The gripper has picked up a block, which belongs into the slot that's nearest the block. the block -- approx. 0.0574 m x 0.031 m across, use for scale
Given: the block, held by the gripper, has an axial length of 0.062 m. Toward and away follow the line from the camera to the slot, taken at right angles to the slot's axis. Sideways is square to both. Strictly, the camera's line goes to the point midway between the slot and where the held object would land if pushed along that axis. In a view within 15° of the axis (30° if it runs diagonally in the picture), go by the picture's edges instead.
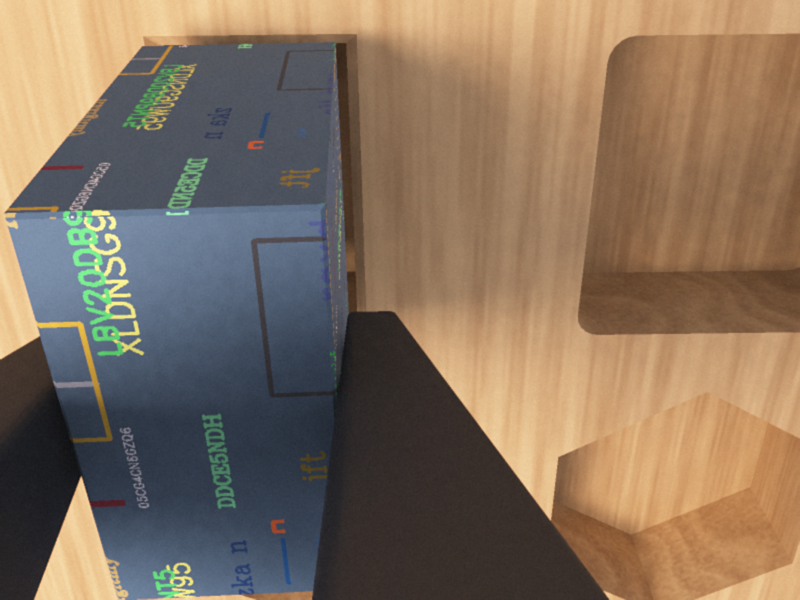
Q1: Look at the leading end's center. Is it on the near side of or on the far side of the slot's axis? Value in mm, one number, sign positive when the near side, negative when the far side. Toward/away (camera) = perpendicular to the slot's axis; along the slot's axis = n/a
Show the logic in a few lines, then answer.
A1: Leading end at [257, 204], slot at [266, 204]
Gap along the axis ≈ 8.9 mm
Pushed straight in, it lands at [264, 185]
Its miss has a component of 16.4 px to the near side
Scale that way ≈ 4.78 px/mm
Offset = 16.4 / 4.78 = 3.4 mm
Answer: 3.4

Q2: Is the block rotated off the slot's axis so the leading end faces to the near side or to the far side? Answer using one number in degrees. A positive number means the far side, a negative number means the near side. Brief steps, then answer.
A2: Leading end at [257, 204]
50 mm back along its center line: [219, 371]
If it were straight, that would be at [201, 360]
The difference has a component of 5.6 px to the far side
At about 6.35 px/mm, that's 5.6 / 6.35 = 0.9 mm
Its back end leans asin(0.9 / 50) = 1° that way, so its leading end points to the near side
Answer: -1

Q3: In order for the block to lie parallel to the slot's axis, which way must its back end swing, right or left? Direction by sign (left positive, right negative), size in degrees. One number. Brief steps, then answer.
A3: Leading end at [257, 204]
50 mm back along its center line: [219, 371]
If it were straight, that would be at [201, 360]
The difference has a component of 20.3 px right
At about 7.96 px/mm, that's 20.3 / 7.96 = 2.6 mm
Its back end leans asin(2.6 / 50) = 3° that way, so its leading end points left
Answer: 3

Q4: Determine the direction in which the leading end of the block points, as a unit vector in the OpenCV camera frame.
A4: [-0.05, -0.53, 0.85]

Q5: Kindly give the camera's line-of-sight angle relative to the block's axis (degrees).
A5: 26°

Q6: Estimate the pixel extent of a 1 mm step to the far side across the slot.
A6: 4.7
